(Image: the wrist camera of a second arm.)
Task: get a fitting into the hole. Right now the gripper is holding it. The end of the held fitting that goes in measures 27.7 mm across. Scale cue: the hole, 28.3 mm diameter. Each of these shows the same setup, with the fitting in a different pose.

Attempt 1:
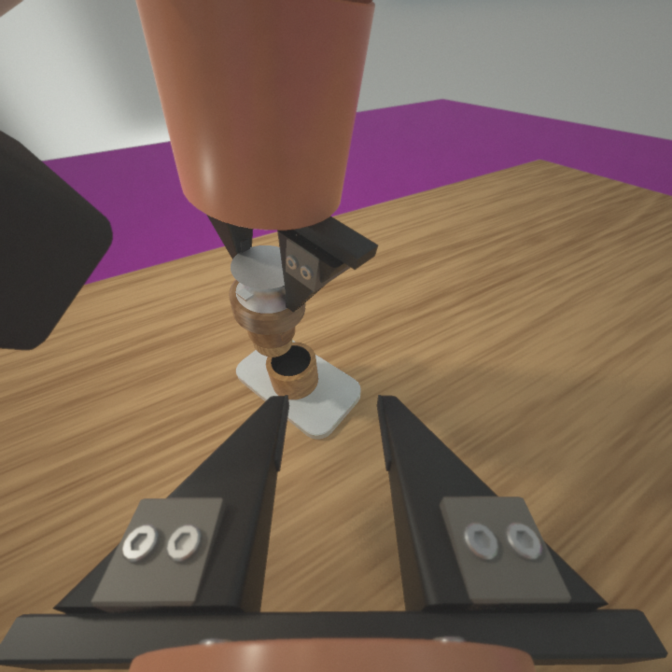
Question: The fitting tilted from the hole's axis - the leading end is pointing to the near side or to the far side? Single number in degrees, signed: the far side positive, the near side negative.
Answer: 8
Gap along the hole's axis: 12.6 mm

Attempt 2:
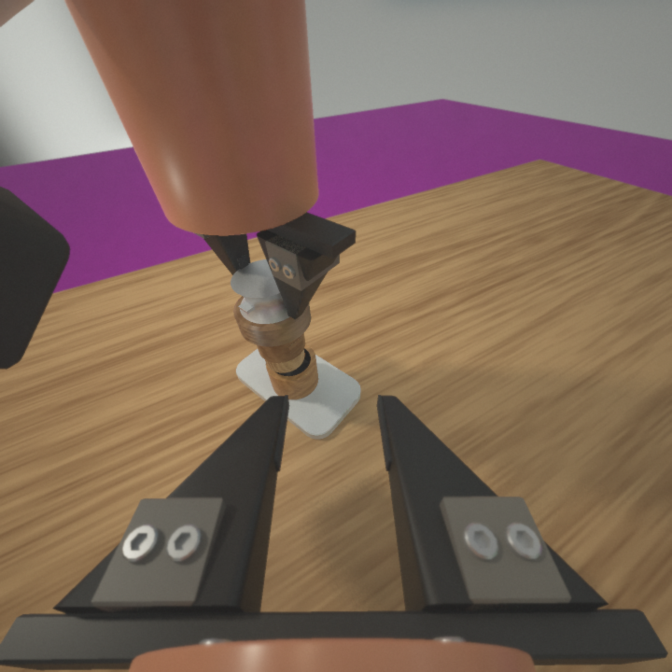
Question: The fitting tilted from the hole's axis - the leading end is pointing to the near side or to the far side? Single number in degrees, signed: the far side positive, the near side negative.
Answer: -1
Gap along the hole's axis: 6.3 mm

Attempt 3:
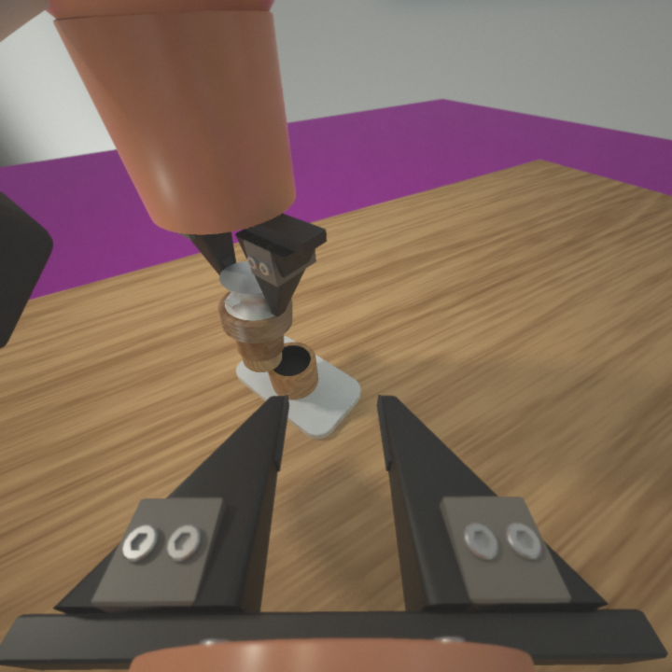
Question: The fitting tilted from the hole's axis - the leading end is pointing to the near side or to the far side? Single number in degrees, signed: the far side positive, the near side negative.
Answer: -2
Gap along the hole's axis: 3.0 mm

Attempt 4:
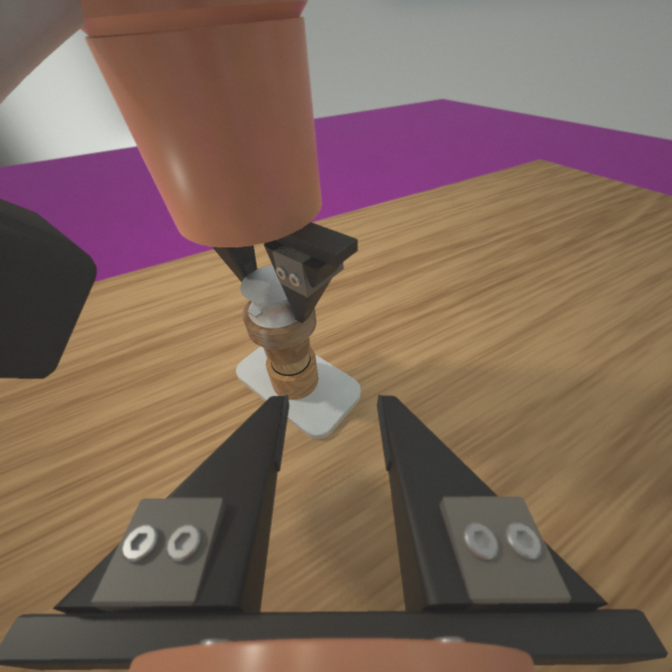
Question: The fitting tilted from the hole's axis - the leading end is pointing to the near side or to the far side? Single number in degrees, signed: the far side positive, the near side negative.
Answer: 0
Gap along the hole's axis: 0.2 mm

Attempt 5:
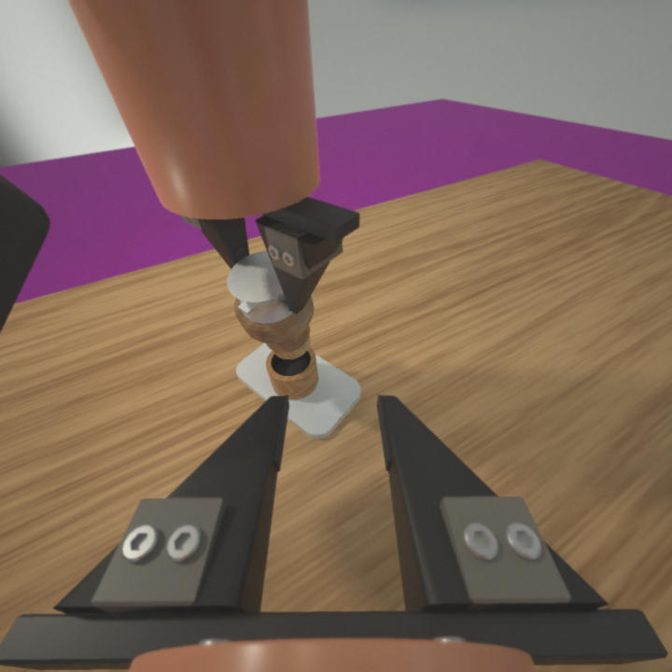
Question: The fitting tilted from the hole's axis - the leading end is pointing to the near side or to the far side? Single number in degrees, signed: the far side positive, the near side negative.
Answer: 10
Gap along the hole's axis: 13.2 mm

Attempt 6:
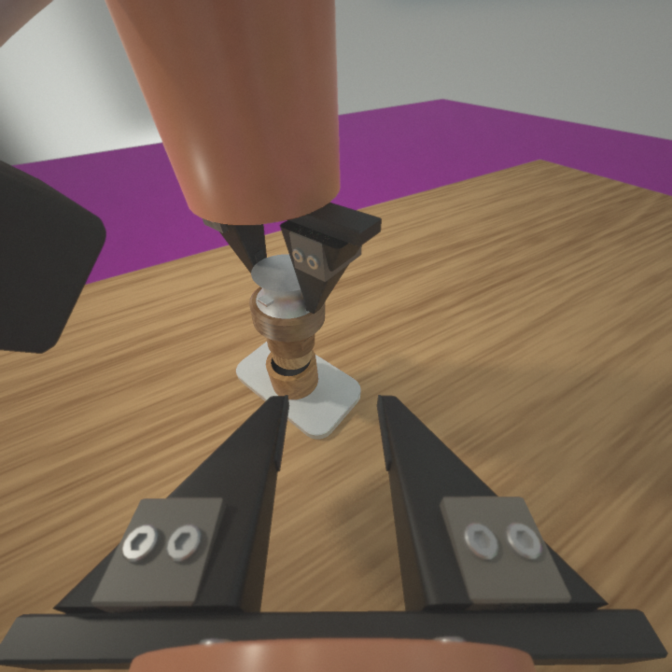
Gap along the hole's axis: 8.5 mm

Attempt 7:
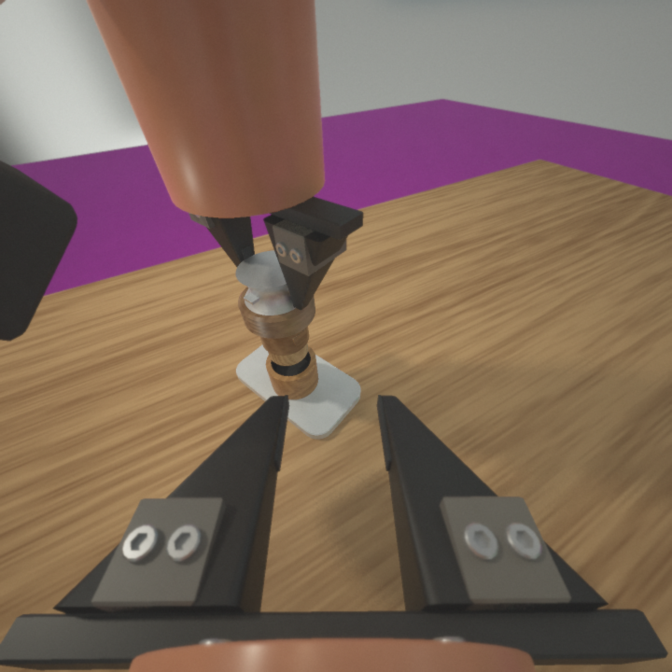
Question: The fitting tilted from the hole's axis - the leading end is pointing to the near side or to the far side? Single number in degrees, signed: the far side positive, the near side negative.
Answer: 0
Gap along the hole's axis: 10.1 mm
